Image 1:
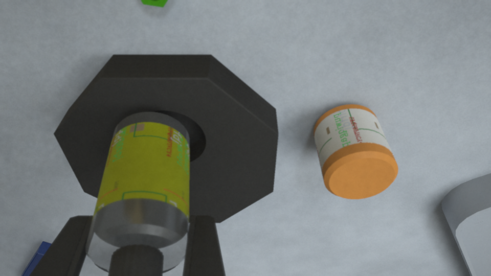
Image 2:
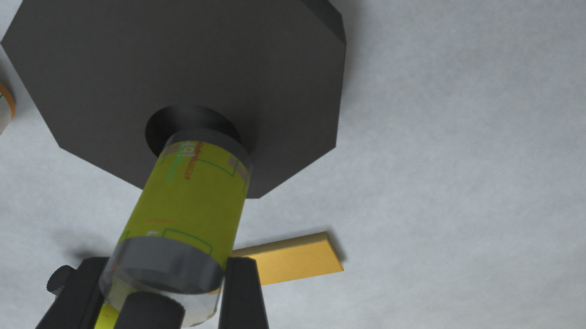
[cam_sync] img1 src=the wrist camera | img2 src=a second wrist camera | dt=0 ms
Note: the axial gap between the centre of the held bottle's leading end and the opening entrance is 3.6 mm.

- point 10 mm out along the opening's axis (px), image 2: [189, 161]
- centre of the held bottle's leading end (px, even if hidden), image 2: [210, 158]
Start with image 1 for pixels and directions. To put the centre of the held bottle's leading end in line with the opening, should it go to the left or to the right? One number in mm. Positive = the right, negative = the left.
7.0
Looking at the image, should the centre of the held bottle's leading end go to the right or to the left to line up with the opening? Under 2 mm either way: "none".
right
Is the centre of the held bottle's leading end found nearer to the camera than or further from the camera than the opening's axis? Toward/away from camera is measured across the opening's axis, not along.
nearer
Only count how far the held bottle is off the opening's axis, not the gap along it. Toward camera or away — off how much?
2.6 mm toward the camera.
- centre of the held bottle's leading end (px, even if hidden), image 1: [152, 137]
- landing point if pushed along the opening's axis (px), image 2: [211, 151]
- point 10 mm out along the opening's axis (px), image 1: [164, 155]
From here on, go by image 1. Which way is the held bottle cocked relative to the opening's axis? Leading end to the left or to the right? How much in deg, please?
6° left
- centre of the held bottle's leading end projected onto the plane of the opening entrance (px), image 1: [154, 132]
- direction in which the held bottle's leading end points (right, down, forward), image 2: [0.11, -0.71, 0.69]
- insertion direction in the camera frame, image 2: [0.00, -0.72, 0.70]
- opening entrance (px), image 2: [193, 141]
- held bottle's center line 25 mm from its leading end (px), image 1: [147, 180]
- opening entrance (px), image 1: [168, 139]
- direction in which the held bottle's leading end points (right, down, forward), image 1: [-0.11, -0.68, 0.72]
